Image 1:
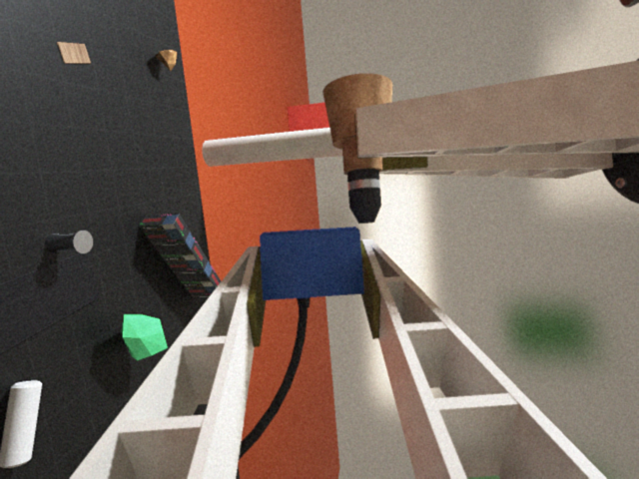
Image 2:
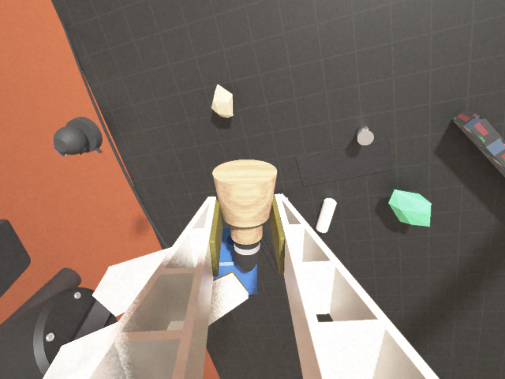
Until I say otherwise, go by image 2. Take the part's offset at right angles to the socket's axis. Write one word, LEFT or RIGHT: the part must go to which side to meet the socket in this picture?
LEFT
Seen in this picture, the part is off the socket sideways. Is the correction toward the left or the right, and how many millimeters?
Toward the left, 5.1 mm
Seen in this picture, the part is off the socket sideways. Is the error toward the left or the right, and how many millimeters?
Toward the right, 5.1 mm
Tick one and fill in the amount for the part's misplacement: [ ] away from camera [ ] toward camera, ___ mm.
Toward camera, 28.4 mm
